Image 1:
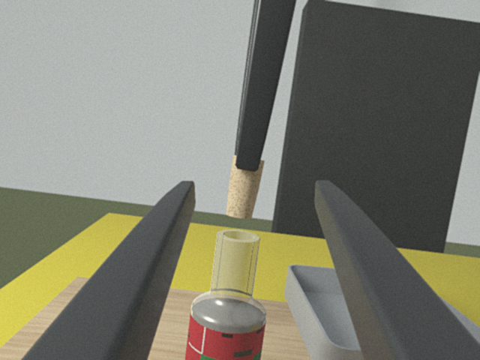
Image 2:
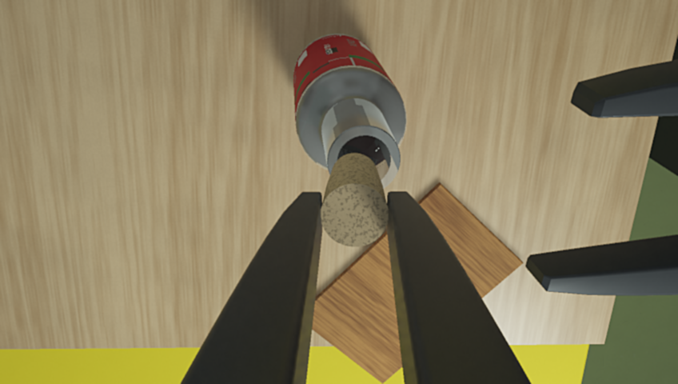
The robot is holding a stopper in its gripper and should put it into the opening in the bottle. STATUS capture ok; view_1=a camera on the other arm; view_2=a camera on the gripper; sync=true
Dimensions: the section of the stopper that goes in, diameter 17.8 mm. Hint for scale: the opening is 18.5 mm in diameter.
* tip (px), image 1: (238, 216)
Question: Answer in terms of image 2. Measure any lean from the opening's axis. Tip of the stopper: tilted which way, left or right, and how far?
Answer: 5° to the right
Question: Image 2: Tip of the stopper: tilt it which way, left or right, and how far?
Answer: 5° to the left
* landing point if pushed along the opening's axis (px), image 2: (351, 164)
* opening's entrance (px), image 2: (364, 161)
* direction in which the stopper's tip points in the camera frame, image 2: [0.02, -0.34, 0.94]
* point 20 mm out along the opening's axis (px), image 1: (243, 201)
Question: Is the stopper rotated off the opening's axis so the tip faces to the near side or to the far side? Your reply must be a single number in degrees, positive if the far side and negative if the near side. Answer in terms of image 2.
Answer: 4
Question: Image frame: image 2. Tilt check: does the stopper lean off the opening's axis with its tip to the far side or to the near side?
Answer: far side
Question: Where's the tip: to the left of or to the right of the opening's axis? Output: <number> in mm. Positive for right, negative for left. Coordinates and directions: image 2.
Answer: -4.4
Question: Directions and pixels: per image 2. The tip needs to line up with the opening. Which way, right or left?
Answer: right
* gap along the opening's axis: 10.2 mm
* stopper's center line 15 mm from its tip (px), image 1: (243, 191)
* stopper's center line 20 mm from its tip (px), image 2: (354, 196)
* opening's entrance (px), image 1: (238, 235)
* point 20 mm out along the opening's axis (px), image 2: (371, 182)
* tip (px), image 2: (354, 175)
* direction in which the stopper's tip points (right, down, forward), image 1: [-0.17, 0.98, 0.03]
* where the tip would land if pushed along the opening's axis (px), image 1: (236, 233)
